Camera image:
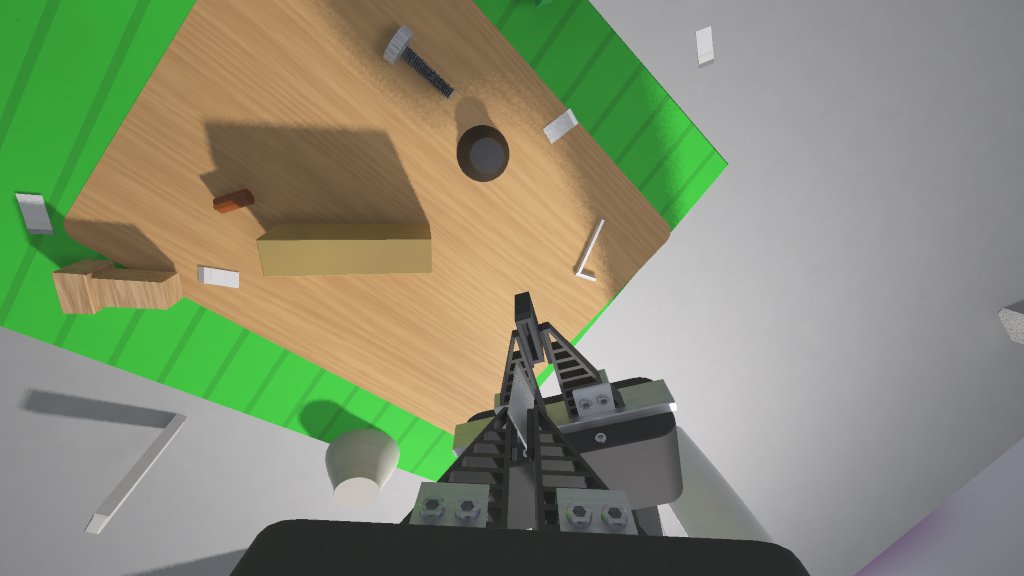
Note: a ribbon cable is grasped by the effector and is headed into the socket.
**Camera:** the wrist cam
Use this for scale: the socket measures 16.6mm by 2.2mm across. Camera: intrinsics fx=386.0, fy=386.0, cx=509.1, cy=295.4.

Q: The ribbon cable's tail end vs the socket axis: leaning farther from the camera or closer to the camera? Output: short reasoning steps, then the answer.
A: Leading end at (525, 376)
30 mm back along its center line: (519, 430)
If it were straight, that would be at (528, 434)
The difference has a component of 4.5 px closer to the camera
At about 2.44 px/mm, that's 4.5 / 2.44 = 1.8 mm
Its tail end leans asin(1.8 / 30) = 3° that way, so its leading end points farther from the camera
So: closer
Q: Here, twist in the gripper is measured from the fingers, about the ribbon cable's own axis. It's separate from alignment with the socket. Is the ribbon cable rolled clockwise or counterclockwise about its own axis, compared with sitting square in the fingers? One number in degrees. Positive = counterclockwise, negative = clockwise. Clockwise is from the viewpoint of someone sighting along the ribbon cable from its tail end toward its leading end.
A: 26
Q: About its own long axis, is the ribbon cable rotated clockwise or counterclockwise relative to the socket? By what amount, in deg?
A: 8° counterclockwise
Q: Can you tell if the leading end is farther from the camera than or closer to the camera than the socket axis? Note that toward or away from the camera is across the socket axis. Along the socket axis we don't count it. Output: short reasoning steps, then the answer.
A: Leading end at (525, 376), socket at (530, 342)
Gap along the axis ≈ 5.2 mm
Pushed straight in, it lands at (525, 368)
Its miss has a component of 26.1 px farther from the camera
Scale that way ≈ 2.17 px/mm
Offset = 26.1 / 2.17 = 12.0 mm
So: farther
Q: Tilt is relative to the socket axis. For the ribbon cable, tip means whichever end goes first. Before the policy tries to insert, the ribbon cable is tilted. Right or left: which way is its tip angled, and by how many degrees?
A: Right, 5 degrees
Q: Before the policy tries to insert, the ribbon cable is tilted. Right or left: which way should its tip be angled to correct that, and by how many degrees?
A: Left, 5 degrees
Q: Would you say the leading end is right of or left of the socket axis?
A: left
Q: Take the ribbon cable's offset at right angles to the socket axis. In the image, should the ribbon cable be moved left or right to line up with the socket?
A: Right
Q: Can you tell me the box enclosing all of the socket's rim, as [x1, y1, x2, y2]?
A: [521, 323, 538, 360]
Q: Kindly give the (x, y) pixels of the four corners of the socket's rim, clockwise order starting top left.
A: (521, 324), (527, 323), (538, 359), (532, 360)
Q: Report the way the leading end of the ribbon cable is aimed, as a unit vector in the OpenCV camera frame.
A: [0.11, -0.36, 0.93]
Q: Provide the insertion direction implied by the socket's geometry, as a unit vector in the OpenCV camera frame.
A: [0.01, -0.42, 0.91]
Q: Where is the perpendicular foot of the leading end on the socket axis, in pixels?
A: (530, 349)
